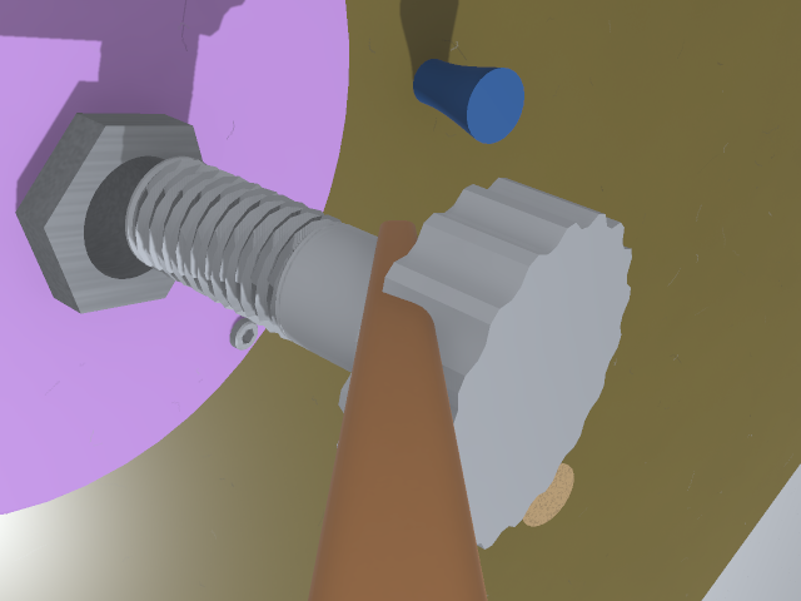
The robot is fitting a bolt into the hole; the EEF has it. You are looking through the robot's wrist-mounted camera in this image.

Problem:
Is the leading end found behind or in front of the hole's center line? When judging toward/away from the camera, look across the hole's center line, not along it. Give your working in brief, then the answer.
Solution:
Leading end at (169, 210), hole at (137, 218)
Gap along the axis ≈ 1.4 mm
Pushed straight in, it lands at (163, 208)
Its miss has a component of 18.6 px away from the viewer
Scale that way ≈ 4.38 px/mm
Offset = 18.6 / 4.38 = 4.2 mm
Answer: Behind
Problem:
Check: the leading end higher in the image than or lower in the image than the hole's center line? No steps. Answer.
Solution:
Higher
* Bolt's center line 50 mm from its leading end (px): (408, 324)
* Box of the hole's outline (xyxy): [83, 156, 186, 279]
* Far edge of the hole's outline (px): (178, 237)
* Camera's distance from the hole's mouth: 16.8 cm
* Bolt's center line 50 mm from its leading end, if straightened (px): (408, 324)
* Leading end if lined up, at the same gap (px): (143, 221)
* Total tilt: 0°
